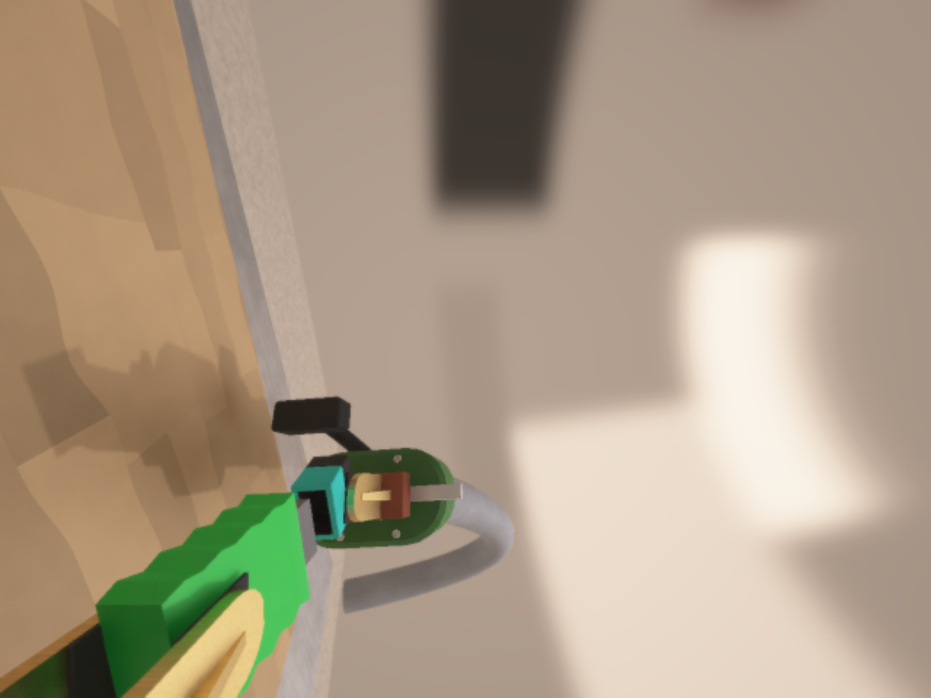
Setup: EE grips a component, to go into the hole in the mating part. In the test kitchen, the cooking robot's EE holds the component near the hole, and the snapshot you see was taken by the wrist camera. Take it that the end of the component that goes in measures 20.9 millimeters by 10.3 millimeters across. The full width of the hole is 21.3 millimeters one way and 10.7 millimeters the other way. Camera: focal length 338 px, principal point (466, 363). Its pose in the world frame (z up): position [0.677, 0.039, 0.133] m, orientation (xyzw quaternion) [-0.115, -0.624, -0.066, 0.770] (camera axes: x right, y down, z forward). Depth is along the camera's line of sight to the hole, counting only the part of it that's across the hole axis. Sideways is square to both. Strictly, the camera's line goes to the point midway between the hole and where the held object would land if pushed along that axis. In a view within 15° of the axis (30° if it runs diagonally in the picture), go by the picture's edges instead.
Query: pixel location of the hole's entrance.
(315, 513)

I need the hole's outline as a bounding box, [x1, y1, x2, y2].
[298, 490, 332, 535]

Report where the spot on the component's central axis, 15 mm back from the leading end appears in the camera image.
(274, 551)

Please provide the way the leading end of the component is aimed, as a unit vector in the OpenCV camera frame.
[0.11, -0.12, 0.99]

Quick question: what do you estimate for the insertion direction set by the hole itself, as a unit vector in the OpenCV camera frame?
[-0.04, -0.26, 0.97]

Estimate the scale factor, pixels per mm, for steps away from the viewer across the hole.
2.0

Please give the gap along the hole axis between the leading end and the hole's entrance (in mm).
15 mm

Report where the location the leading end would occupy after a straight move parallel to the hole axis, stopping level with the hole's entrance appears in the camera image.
(316, 499)

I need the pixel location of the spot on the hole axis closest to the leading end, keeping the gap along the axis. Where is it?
(300, 540)

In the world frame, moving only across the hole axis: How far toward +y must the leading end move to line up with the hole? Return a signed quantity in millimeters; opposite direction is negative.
7

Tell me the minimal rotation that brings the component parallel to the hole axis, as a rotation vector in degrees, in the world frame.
[1, -8, 8]

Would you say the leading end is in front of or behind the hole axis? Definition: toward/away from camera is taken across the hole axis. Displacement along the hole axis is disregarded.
In front

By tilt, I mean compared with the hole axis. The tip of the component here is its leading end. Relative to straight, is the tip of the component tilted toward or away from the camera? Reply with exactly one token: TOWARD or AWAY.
AWAY

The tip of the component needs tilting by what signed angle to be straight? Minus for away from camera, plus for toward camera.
+2.5°

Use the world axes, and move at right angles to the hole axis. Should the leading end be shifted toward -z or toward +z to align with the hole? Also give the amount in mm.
-z, 1 mm

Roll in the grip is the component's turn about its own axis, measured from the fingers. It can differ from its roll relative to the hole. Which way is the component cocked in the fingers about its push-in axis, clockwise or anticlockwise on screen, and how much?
anticlockwise, 4.1°

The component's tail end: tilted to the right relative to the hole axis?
No

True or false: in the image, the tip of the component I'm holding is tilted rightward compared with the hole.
True

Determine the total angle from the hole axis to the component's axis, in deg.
11.7°
